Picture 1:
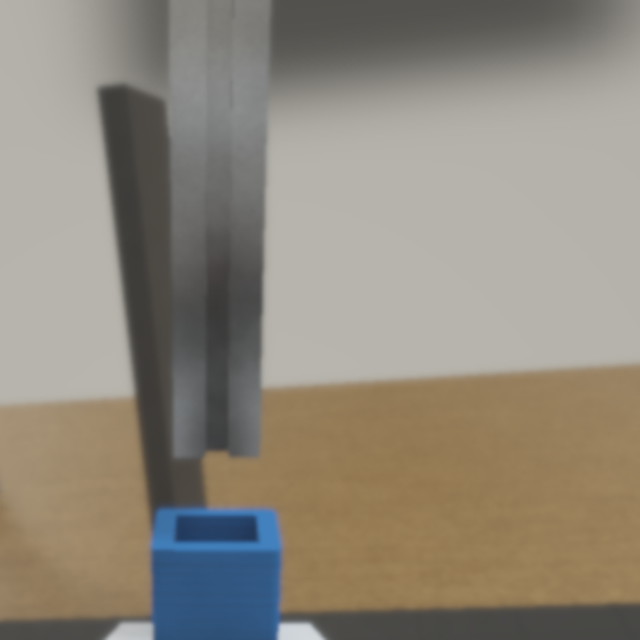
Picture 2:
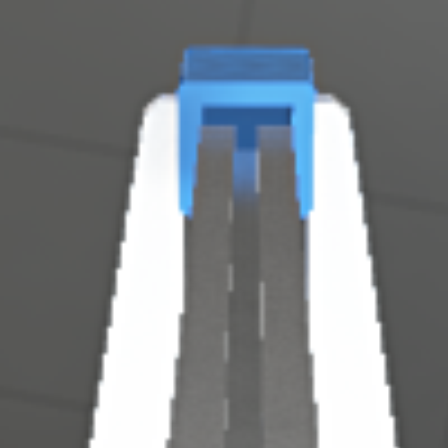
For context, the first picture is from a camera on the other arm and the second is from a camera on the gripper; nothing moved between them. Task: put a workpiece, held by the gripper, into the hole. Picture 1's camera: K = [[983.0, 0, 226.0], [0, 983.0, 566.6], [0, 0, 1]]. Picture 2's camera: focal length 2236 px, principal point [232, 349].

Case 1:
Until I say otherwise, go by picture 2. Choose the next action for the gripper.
It's lined up and straight, so guide it straight in.
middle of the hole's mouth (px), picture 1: [216, 528]
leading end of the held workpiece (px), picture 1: [216, 446]
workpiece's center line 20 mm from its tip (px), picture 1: [218, 274]
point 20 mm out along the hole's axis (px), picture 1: [217, 366]
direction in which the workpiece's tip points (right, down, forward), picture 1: [-0.01, 0.93, 0.37]
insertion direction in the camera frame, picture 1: [-0.01, 0.93, 0.37]
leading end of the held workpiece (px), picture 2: [245, 170]
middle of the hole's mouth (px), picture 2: [246, 150]
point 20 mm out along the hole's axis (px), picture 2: [245, 190]
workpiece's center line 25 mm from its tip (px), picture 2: [245, 227]
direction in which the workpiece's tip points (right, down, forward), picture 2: [0.01, -0.30, 0.95]
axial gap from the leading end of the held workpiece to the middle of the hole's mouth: 0.0104 m
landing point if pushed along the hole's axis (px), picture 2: [246, 150]
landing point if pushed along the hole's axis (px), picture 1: [216, 528]
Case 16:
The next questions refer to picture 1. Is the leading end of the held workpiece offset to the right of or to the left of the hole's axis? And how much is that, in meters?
0.0000 m
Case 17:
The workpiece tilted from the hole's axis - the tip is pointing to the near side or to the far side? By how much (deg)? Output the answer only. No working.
0°
